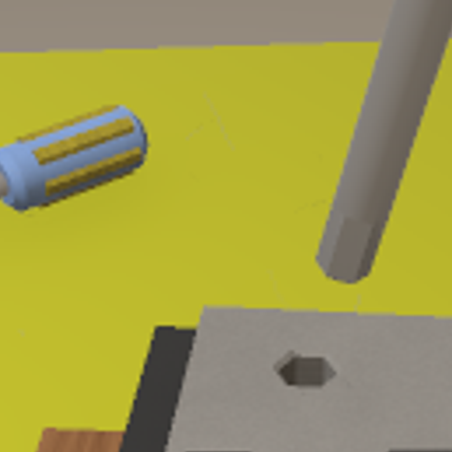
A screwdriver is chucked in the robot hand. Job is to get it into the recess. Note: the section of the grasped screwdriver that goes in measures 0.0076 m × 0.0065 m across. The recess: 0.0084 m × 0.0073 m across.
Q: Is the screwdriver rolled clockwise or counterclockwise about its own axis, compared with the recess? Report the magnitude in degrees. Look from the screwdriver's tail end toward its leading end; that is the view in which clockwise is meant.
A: 1° clockwise
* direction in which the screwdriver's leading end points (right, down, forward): [-0.20, 0.68, 0.71]
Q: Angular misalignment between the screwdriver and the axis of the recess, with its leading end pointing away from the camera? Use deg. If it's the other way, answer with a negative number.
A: 1
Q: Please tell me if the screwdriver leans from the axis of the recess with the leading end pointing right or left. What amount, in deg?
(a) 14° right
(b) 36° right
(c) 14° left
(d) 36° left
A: c
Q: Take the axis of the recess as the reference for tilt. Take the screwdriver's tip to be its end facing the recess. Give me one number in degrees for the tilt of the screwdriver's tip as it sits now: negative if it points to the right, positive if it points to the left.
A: +14°
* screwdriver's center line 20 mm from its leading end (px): [383, 138]
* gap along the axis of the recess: 17.0 mm
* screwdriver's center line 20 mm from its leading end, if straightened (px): [343, 132]
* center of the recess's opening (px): [307, 367]
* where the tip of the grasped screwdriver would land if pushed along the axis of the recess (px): [339, 372]
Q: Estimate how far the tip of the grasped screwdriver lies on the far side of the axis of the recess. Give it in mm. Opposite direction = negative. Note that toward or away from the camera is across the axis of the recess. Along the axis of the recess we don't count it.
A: -1.0
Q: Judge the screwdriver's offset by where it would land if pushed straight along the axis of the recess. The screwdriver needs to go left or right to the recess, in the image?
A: Left
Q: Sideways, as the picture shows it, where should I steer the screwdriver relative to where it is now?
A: Further left
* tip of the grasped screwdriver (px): [341, 269]
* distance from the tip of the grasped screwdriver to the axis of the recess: 4.7 mm
